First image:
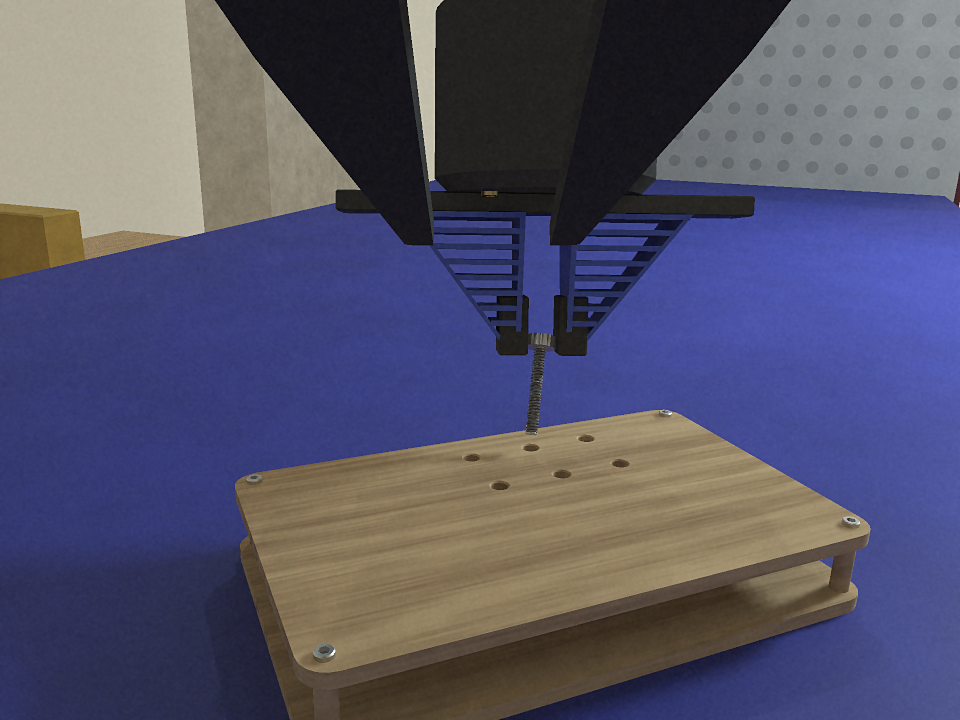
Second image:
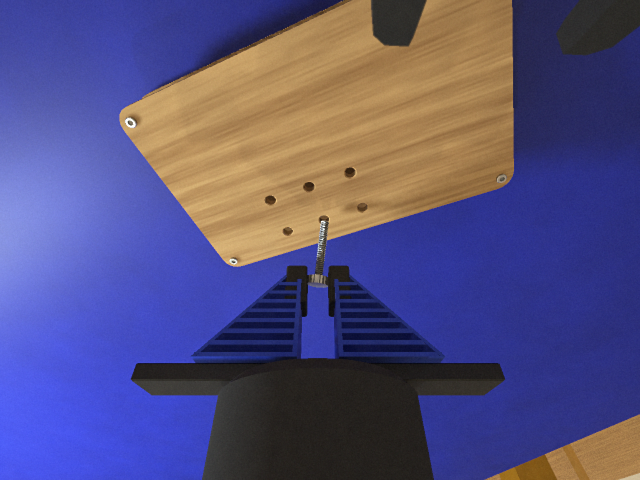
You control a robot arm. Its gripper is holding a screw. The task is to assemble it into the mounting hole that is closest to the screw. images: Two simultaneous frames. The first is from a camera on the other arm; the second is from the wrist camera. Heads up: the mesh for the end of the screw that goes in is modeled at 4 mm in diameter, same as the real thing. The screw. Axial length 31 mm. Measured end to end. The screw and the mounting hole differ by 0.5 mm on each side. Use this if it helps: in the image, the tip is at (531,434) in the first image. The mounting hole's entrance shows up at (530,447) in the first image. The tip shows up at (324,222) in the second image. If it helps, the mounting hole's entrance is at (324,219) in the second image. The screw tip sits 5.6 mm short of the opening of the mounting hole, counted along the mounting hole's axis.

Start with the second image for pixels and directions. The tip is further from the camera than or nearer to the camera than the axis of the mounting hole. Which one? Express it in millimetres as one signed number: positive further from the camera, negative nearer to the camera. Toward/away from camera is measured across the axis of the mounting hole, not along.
-3
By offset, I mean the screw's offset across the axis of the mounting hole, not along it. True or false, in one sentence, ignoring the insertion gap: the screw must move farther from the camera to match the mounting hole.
True, it must move farther from the camera.
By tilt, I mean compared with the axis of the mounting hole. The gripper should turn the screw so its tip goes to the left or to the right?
So the tip goes to the left.
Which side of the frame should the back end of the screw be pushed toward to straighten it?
Right
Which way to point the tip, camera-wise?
Away from the camera.
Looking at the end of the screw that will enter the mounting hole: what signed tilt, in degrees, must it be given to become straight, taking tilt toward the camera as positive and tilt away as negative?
-30.5°
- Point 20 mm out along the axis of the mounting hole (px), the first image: (532,386)
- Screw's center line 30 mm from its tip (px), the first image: (540,339)
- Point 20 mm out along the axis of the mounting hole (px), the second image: (325,245)
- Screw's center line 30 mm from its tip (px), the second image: (317,283)
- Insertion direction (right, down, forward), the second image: [0.00, -0.61, 0.79]
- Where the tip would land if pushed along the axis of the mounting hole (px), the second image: (324,215)
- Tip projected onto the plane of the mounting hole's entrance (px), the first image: (530,451)
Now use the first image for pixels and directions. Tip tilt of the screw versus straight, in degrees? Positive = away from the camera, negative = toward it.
-31.2°
